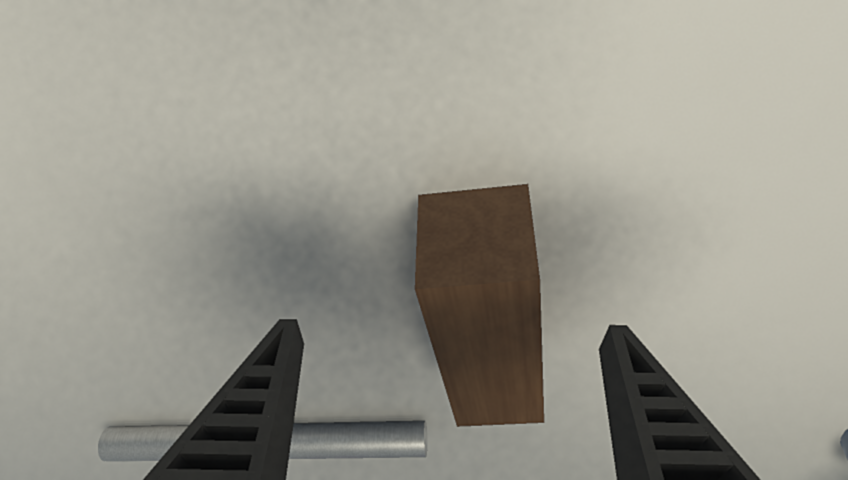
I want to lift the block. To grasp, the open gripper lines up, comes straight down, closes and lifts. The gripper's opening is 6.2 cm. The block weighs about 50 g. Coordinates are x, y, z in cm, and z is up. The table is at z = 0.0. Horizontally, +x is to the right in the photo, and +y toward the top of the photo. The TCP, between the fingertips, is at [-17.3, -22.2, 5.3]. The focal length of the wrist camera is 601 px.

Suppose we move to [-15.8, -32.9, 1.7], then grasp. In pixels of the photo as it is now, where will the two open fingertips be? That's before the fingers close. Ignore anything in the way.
[397, 396] and [560, 400]

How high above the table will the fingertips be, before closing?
1.7 cm

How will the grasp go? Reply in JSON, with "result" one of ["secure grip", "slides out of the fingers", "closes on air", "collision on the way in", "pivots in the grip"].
{"result": "closes on air"}

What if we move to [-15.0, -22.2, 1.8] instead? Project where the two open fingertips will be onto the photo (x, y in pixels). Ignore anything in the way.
[414, 208] and [672, 212]

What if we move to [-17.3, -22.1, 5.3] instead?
[300, 331] and [603, 337]

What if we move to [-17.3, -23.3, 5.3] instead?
[308, 358] and [591, 364]

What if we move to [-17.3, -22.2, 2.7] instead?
[317, 235] and [584, 239]

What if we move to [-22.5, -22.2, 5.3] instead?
[49, 326] and [349, 332]

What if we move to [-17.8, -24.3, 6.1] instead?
[288, 410] and [564, 416]

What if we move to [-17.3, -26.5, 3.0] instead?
[337, 341] and [554, 345]
